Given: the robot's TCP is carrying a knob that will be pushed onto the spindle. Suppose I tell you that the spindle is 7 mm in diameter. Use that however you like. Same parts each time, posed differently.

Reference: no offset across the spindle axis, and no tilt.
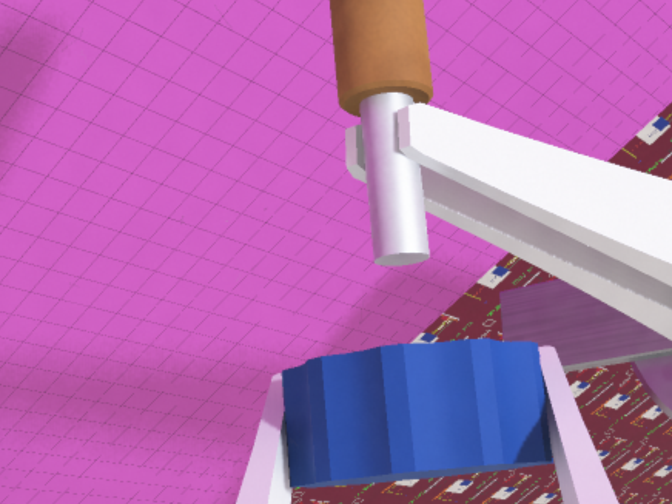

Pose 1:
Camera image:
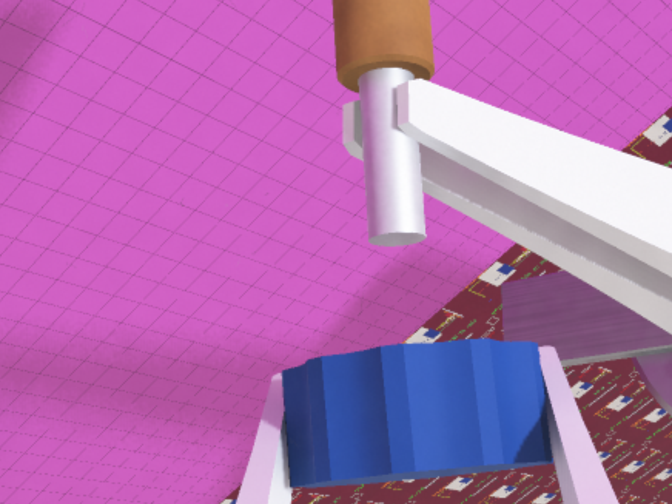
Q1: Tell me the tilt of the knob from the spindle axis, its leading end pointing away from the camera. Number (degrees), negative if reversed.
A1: 0
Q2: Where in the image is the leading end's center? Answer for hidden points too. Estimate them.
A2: (411, 362)
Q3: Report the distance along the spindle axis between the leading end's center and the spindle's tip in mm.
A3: 14.6 mm

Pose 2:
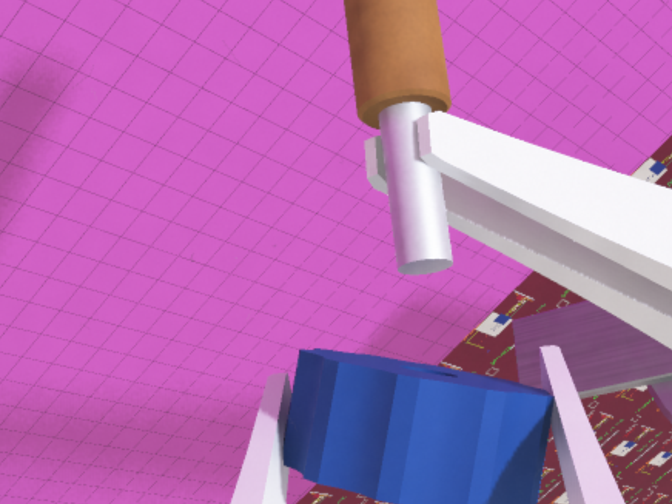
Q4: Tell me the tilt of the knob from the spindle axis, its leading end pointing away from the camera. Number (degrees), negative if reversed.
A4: -13
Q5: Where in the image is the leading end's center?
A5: (428, 371)
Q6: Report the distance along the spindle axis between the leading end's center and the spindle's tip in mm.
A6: 13.0 mm

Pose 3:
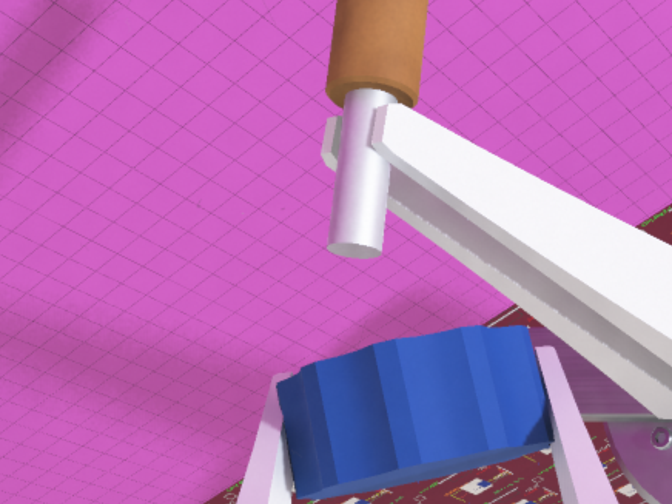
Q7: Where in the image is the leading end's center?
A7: (404, 361)
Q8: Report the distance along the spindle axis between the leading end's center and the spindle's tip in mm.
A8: 13.7 mm

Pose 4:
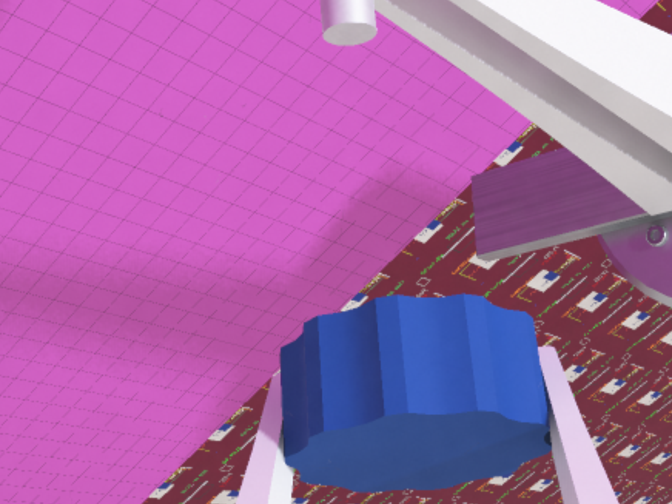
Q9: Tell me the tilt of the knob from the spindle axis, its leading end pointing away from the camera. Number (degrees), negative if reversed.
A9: 14
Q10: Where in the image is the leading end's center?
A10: (409, 348)
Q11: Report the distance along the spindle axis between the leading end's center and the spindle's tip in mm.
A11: 41.3 mm

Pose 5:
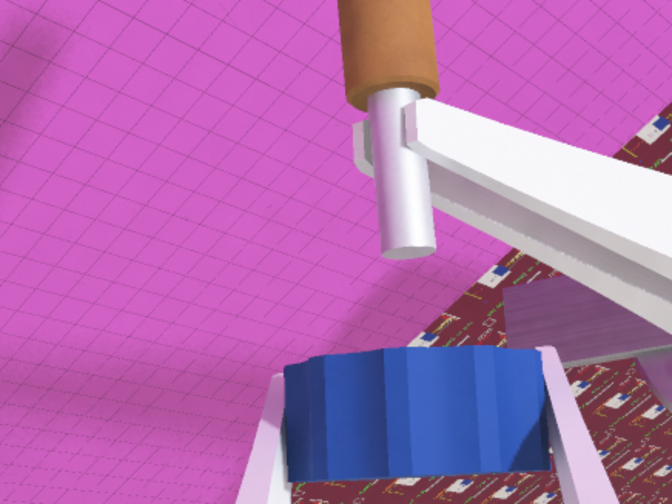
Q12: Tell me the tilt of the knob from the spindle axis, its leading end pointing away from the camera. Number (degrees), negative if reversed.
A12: -1
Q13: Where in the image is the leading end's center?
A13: (414, 362)
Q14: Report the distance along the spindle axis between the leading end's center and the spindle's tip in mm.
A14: 14.2 mm

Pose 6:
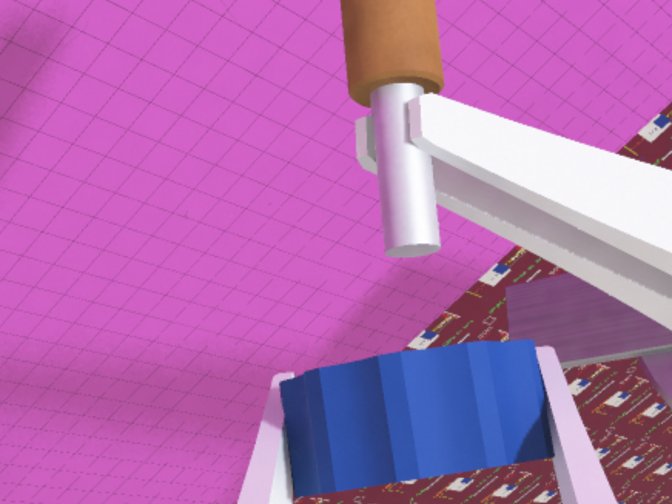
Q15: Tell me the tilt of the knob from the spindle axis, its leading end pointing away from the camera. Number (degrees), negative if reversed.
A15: -2
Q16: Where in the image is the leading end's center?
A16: (408, 364)
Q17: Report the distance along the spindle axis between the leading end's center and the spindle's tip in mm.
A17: 13.9 mm

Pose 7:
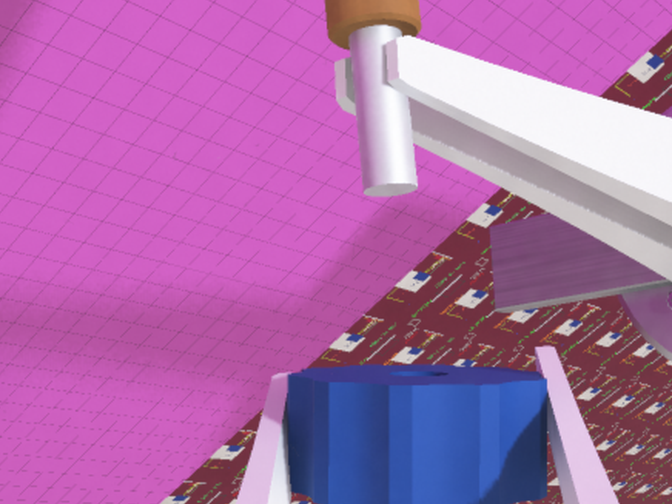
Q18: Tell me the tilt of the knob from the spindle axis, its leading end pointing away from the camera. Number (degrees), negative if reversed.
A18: -8
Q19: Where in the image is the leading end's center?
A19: (418, 373)
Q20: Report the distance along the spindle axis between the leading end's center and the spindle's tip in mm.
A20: 23.9 mm
